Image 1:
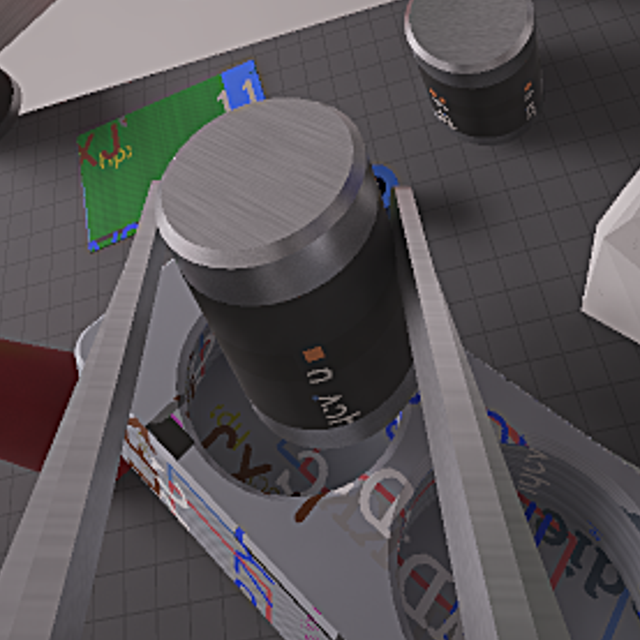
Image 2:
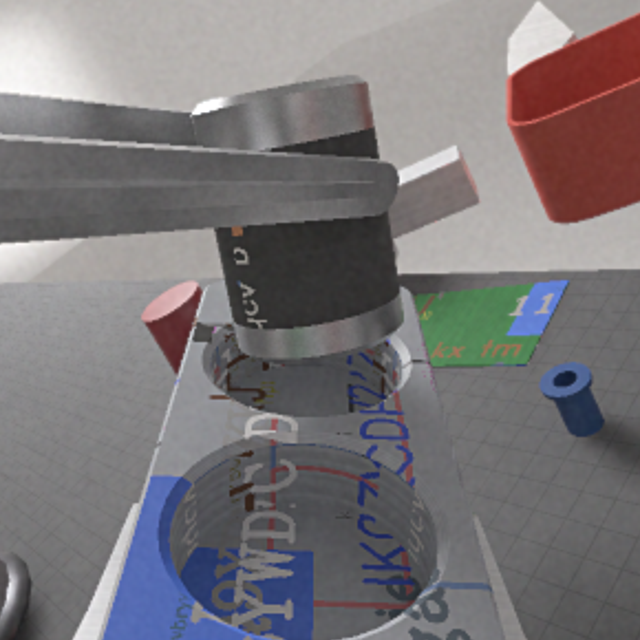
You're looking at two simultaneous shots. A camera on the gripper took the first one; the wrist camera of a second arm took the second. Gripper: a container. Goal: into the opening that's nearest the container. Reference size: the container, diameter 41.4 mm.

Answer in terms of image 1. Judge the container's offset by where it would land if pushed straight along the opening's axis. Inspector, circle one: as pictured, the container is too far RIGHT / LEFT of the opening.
Right
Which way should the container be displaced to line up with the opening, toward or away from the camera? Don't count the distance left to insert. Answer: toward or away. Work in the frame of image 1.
away
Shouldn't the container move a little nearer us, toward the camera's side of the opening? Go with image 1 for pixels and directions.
No
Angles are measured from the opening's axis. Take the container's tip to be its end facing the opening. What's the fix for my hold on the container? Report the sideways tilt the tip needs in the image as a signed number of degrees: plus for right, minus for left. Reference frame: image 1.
-17°
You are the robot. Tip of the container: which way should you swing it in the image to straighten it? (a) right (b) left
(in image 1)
b
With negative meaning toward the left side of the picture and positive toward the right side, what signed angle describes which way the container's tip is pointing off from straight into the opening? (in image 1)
+17°
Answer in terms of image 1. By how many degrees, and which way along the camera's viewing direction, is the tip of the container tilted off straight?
2° away from the camera
